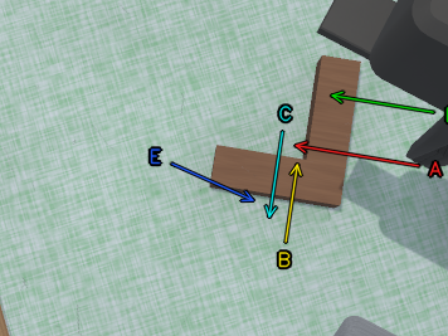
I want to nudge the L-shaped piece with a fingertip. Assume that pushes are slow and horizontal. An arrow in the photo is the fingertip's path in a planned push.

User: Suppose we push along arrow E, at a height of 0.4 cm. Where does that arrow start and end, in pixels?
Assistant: From (171, 163) to (252, 200)

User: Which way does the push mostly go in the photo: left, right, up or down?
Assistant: right

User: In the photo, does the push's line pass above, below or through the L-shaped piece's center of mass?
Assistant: Below it

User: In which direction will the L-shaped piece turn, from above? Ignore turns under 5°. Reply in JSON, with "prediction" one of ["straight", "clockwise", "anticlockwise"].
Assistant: {"prediction": "anticlockwise"}
